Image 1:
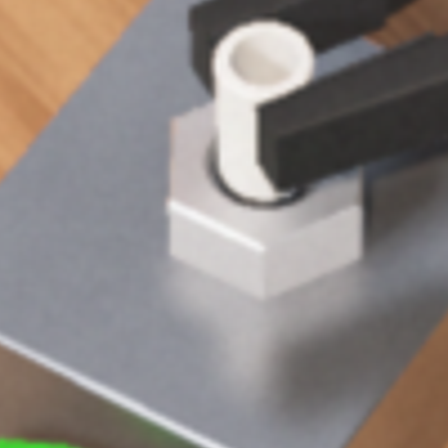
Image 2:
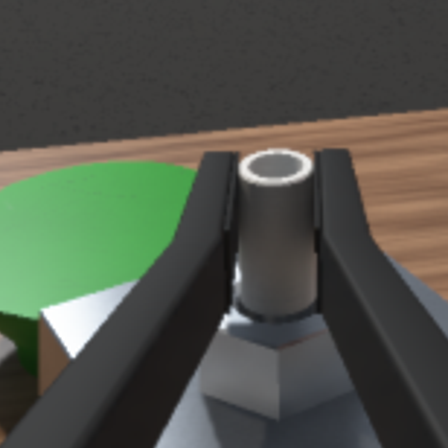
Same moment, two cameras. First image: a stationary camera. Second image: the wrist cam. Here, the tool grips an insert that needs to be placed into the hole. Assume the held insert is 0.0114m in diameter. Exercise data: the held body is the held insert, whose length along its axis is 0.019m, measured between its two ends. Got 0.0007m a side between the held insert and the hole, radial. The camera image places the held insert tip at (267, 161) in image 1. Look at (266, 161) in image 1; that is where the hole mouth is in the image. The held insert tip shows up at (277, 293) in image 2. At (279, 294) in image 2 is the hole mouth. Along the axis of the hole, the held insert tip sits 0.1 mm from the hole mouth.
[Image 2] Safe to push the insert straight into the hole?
Yes. It's lined up and straight, so push it straight in.
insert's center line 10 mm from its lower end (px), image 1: (265, 108)
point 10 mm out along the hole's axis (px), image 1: (264, 108)
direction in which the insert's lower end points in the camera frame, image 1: [0.02, 0.58, 0.81]
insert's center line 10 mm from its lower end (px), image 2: (276, 226)
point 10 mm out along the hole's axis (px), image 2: (278, 227)
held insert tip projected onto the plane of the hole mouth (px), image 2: (277, 294)
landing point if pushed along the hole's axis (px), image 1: (267, 162)
